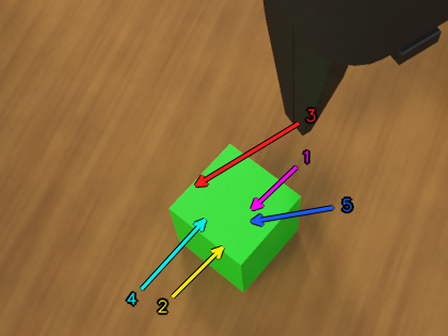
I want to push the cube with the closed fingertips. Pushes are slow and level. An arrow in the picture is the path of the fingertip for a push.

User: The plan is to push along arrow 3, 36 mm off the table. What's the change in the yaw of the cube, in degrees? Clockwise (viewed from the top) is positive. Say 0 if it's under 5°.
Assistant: -41
